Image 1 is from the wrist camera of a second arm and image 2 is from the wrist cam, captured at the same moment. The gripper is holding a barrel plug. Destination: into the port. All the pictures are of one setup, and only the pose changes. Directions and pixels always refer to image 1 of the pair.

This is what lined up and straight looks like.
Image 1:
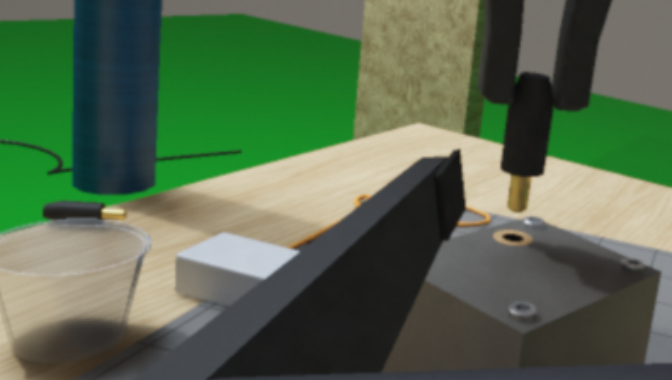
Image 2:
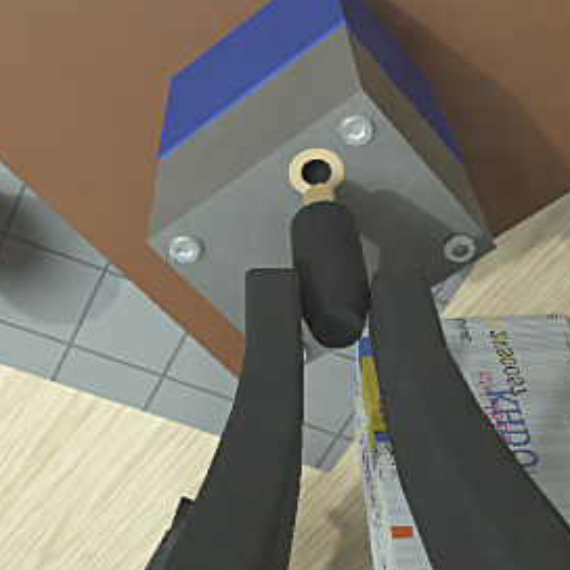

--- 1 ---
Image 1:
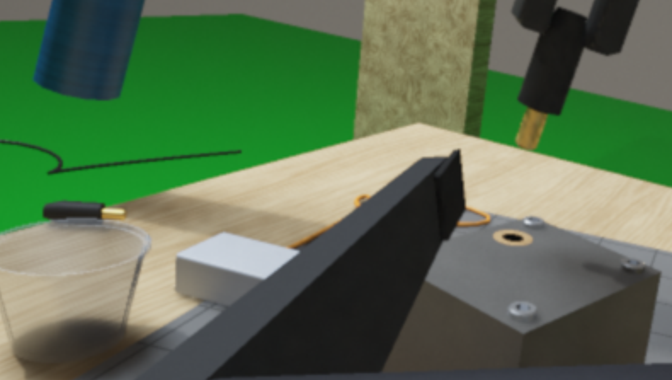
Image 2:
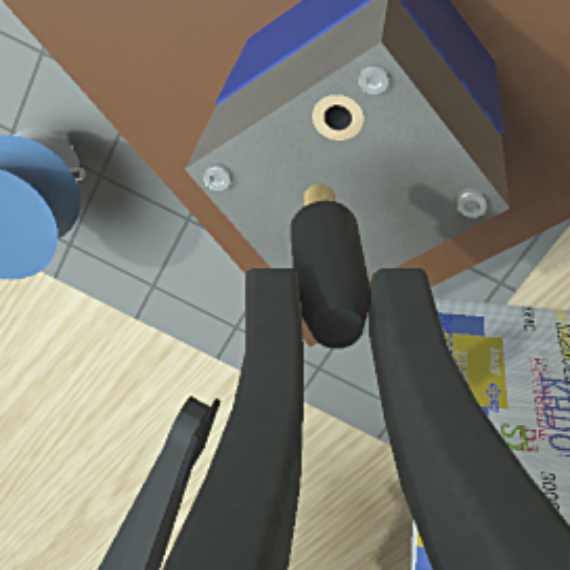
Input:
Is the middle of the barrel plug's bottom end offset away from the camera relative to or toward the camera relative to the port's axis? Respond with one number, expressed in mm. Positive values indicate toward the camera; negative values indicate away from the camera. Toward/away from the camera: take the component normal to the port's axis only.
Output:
2.6
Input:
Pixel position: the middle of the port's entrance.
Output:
(512, 237)
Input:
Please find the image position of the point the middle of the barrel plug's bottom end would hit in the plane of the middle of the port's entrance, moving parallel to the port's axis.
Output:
(511, 241)

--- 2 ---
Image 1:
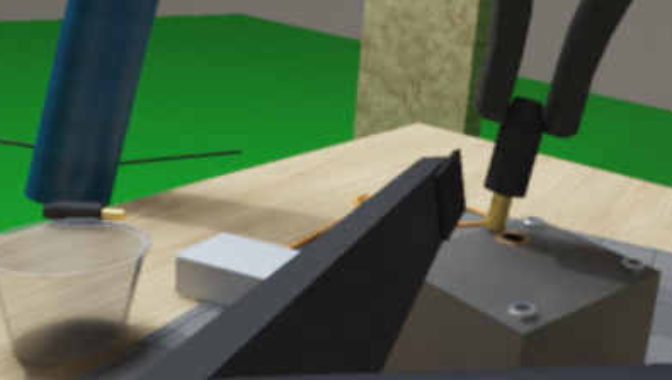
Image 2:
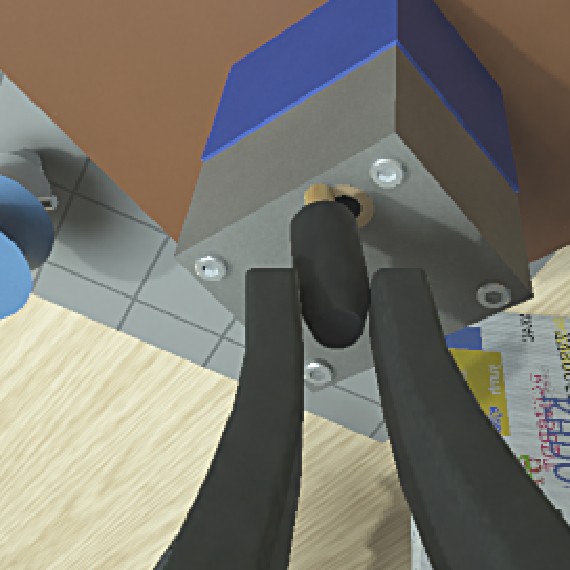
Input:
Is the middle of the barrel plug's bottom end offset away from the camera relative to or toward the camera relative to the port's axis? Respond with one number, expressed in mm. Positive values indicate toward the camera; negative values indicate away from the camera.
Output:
-2.2
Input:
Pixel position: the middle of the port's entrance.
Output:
(512, 237)
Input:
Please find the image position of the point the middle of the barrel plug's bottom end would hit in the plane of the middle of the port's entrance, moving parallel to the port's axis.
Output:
(493, 232)

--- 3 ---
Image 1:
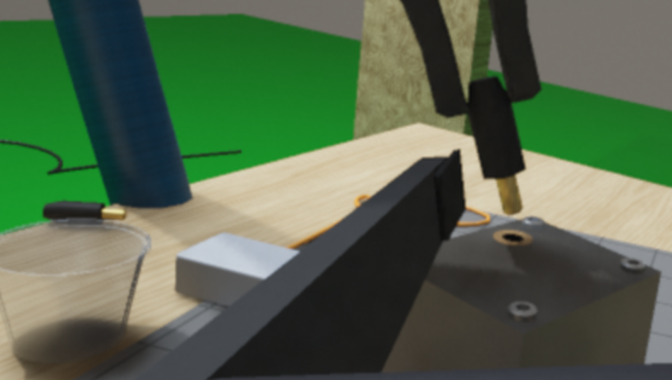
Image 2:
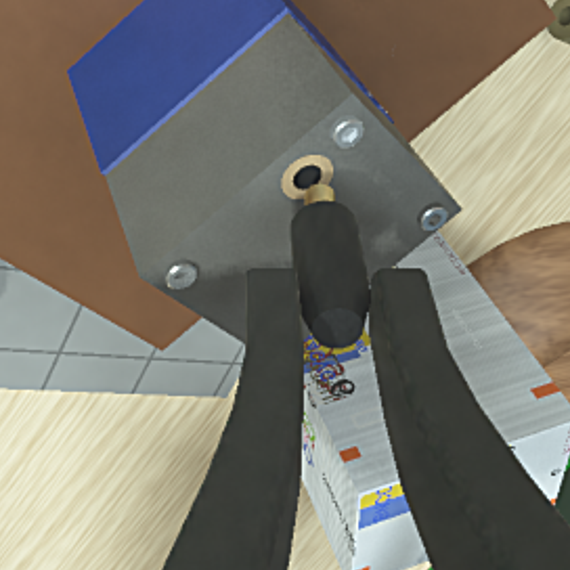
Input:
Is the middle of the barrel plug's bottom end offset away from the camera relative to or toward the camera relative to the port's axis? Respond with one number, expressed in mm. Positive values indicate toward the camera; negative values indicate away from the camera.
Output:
-1.1
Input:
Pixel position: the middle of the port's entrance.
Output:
(512, 237)
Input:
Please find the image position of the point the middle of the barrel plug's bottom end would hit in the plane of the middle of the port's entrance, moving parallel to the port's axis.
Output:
(510, 236)
